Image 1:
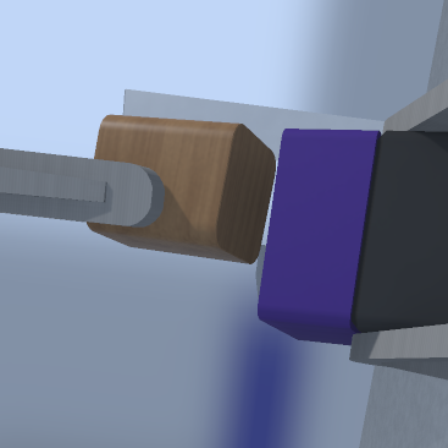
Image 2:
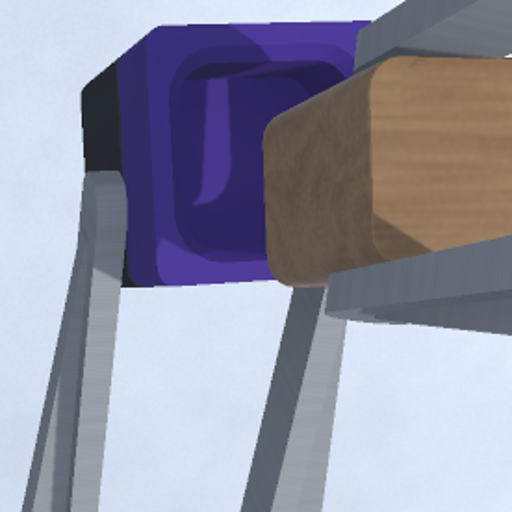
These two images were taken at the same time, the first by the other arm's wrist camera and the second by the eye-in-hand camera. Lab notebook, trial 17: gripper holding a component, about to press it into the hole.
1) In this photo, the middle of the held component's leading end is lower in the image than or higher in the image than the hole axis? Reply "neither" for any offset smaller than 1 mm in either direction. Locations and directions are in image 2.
lower
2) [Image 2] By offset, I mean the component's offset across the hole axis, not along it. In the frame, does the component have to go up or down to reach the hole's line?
It has to go up in the frame.
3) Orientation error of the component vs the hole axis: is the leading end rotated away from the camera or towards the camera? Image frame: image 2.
towards
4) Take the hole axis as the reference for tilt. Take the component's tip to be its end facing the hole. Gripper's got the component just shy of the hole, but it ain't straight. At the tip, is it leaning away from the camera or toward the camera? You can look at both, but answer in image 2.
Toward
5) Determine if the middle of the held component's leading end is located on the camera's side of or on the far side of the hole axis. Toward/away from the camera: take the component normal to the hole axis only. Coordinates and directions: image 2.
far side
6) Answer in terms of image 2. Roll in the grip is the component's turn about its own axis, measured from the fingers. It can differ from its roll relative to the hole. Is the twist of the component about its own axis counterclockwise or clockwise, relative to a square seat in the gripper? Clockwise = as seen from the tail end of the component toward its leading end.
counterclockwise
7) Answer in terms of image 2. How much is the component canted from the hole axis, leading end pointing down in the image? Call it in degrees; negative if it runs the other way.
3.2
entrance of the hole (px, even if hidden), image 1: [292, 244]
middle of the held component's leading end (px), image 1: [247, 198]
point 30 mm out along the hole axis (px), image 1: [128, 232]
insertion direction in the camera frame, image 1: [0.93, 0.15, -0.33]
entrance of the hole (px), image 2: [272, 153]
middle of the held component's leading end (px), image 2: [342, 200]
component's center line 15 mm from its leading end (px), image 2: [413, 177]
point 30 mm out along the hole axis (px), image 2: [386, 116]
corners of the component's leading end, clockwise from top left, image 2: [260, 112], [416, 113], [420, 283], [267, 288]
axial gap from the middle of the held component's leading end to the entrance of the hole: 6.8 mm
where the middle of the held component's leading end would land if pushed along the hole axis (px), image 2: [319, 204]
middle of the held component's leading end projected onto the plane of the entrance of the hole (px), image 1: [288, 200]
